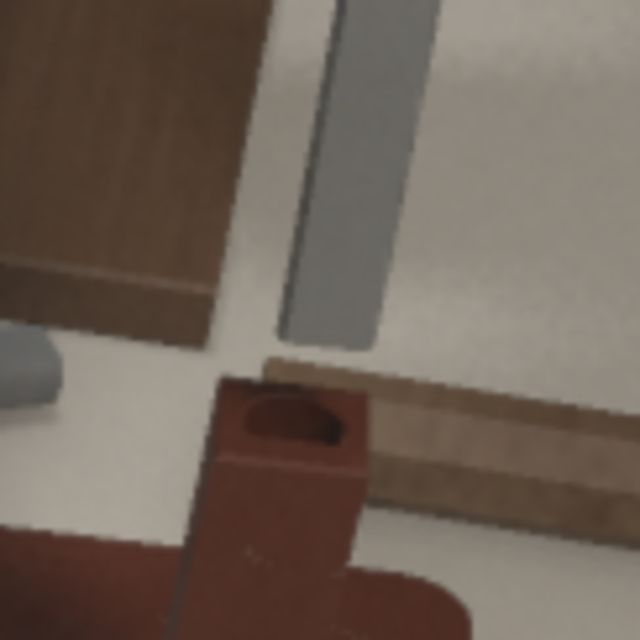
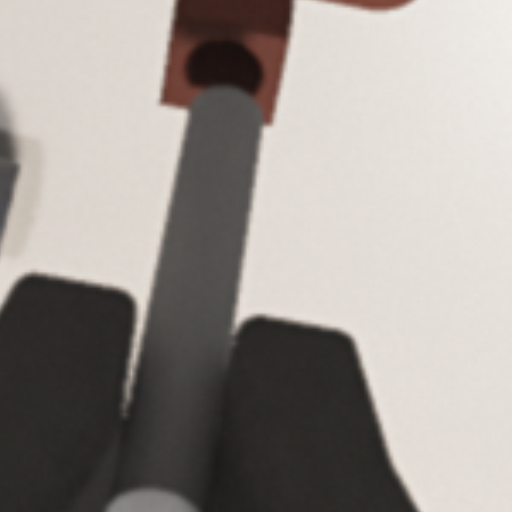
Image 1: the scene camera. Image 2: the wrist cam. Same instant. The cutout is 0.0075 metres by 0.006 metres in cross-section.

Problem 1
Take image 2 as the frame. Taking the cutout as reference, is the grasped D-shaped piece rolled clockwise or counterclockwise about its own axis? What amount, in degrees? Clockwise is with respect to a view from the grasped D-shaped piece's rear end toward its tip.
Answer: clockwise, 1°
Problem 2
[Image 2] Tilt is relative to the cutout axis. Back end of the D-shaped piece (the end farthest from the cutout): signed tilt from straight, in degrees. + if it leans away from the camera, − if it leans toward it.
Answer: -9°
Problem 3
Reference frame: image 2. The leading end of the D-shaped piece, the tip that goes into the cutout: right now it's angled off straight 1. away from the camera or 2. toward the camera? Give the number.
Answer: 1
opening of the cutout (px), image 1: (294, 422)
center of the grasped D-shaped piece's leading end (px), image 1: (325, 337)
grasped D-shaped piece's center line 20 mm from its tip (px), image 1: (377, 63)
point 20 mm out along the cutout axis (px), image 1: (349, 175)
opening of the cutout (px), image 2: (223, 72)
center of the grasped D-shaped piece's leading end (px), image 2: (225, 121)
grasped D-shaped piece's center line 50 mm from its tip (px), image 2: (166, 453)
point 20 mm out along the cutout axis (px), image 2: (203, 208)
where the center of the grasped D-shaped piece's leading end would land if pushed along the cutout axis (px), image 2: (232, 74)
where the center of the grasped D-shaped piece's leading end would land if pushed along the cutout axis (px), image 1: (305, 423)
